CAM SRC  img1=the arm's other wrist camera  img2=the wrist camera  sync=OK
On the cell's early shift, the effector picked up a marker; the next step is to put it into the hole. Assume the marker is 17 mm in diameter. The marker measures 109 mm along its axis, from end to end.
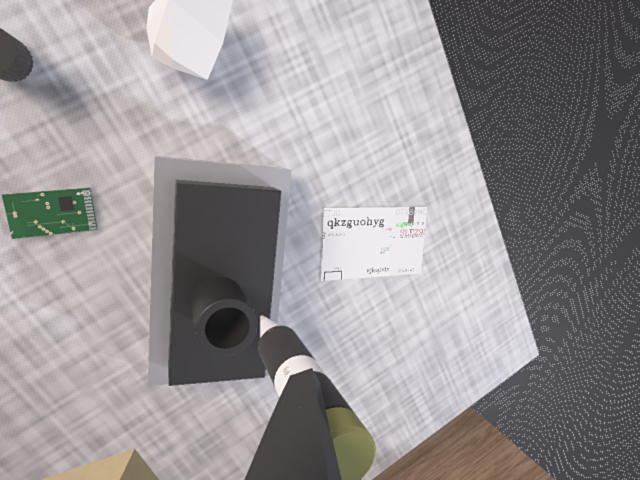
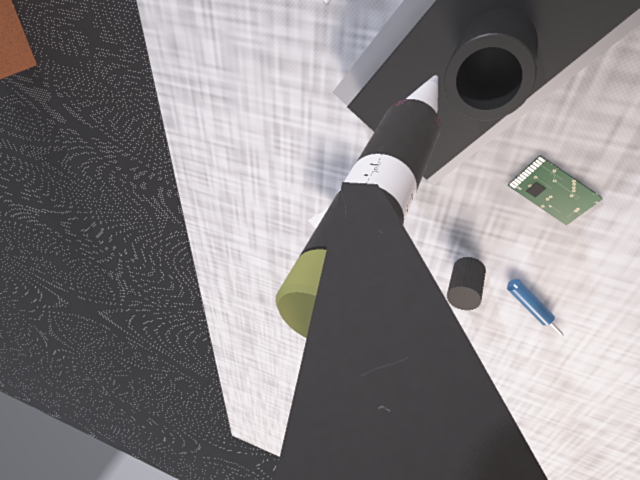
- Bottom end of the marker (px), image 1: (262, 317)
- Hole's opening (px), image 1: (227, 328)
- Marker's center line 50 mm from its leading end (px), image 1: (287, 360)
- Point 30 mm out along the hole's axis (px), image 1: (237, 356)
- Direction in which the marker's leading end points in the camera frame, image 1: [-0.32, -0.16, 0.93]
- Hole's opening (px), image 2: (488, 79)
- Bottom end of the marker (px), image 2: (435, 77)
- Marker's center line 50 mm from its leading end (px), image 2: (398, 152)
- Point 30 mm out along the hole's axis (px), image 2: (478, 114)
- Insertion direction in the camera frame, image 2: [0.37, -0.61, 0.70]
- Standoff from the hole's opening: 8.6 mm
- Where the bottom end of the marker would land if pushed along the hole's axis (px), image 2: (439, 69)
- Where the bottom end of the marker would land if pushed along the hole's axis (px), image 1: (258, 310)

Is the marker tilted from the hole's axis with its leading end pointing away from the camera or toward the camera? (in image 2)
Toward

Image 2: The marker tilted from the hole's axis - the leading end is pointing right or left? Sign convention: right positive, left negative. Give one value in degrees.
0
